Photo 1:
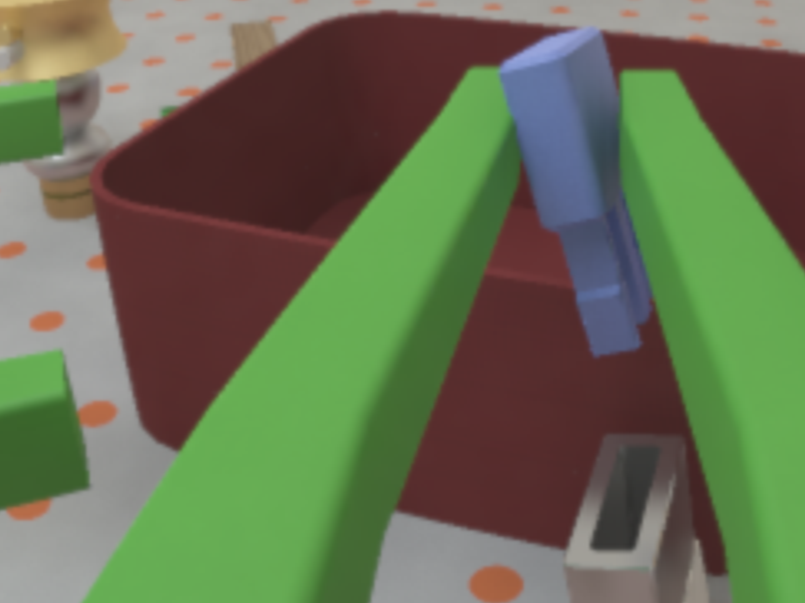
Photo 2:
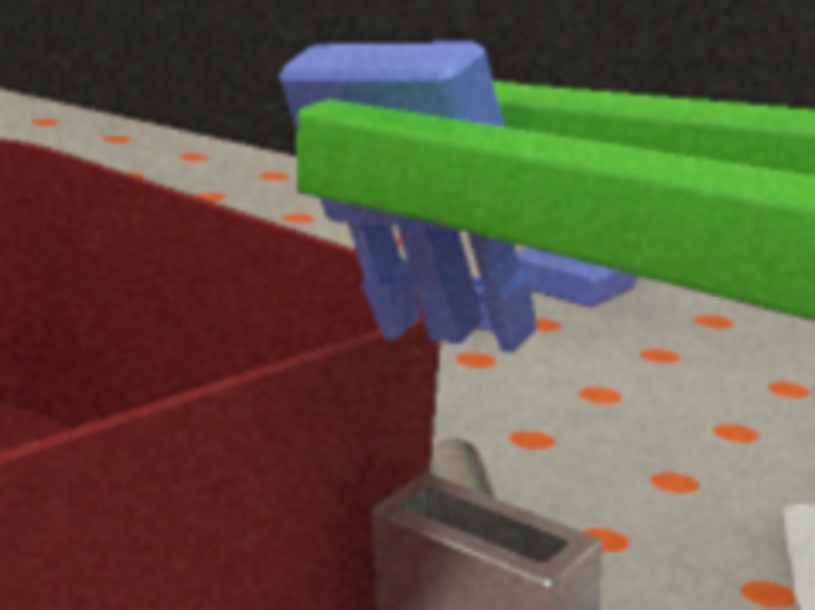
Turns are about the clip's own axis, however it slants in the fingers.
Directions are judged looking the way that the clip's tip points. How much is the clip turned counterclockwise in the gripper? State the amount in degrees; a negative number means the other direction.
-11
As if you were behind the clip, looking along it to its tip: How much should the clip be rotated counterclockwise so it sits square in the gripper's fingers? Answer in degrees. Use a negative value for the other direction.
11
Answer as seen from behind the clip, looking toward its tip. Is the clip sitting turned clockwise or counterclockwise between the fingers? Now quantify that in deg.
Clockwise, 11°
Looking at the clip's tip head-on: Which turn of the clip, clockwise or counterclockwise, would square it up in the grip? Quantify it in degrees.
Clockwise, 11°
